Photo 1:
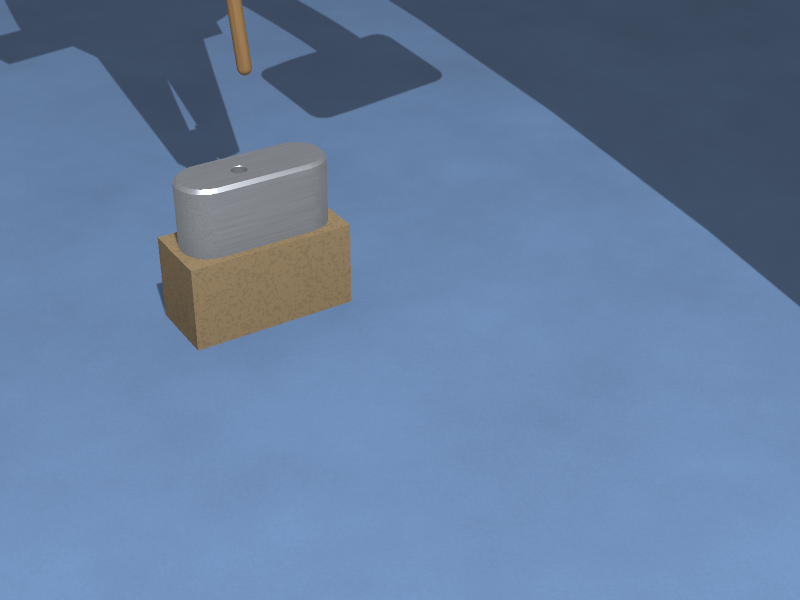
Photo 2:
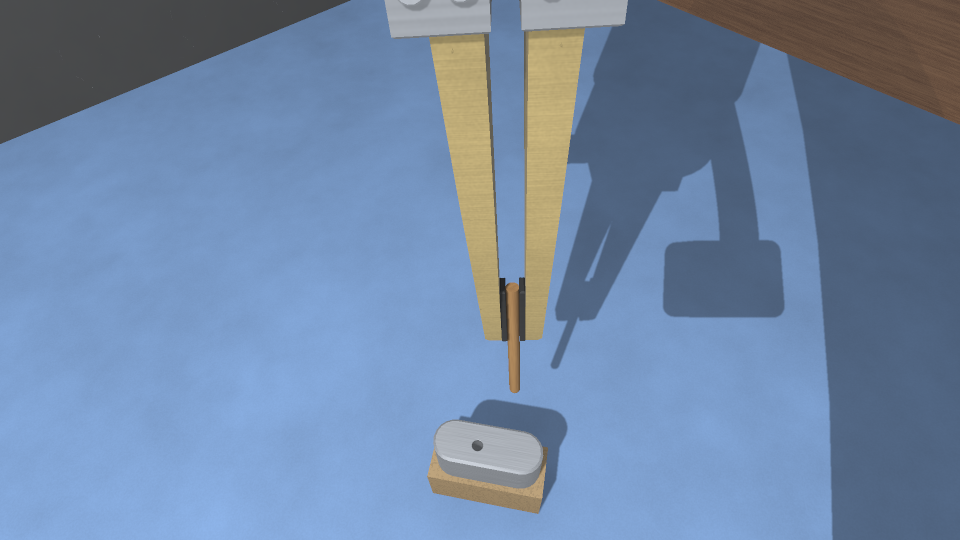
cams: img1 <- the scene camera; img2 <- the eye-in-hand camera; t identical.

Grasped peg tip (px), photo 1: (245,74)
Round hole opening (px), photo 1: (238,169)
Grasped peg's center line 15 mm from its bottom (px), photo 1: (236,20)
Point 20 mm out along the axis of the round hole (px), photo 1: (234,99)
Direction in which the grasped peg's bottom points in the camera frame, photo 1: [0.10, 0.88, 0.47]
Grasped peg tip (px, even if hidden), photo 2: (514,390)
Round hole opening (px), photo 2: (477,445)
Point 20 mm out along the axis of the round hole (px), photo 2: (475,426)
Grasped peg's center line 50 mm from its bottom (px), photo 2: (512,304)
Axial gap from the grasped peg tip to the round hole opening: 18.3 mm
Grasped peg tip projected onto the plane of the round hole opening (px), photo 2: (513,410)
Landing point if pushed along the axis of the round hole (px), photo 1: (249,136)

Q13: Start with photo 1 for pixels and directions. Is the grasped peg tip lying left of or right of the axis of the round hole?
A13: Right

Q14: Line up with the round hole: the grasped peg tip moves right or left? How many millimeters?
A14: Left, 3.3 mm

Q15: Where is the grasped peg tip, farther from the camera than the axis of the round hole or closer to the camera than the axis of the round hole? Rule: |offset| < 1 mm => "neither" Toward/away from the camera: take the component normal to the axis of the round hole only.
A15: Farther

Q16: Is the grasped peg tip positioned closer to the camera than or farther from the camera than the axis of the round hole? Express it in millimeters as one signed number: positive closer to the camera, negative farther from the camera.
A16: -20.4

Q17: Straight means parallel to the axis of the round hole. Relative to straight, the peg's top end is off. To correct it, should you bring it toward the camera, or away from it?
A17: toward

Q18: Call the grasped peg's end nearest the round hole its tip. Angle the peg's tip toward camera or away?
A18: away

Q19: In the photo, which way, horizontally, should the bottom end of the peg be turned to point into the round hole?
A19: Left

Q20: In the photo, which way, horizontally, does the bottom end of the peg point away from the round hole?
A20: Right

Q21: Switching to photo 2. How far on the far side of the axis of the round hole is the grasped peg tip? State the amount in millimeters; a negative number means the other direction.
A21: 14.7

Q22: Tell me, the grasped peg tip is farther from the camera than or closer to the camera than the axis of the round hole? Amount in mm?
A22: Farther, 14.7 mm
